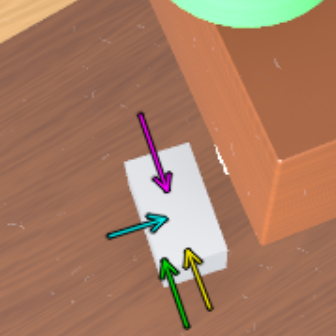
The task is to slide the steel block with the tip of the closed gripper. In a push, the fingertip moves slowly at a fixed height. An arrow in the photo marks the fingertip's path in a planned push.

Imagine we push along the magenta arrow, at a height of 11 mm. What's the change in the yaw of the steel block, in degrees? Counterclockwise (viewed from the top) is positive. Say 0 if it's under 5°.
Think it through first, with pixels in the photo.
The push goes from [140, 114] to [167, 190].
In the photo, it goes mostly down.
The center of mass is at [176, 216].
The push's line passes through the center of mass.
Pushing down, through the center of mass, slides it with almost no turn.
Answer: 0
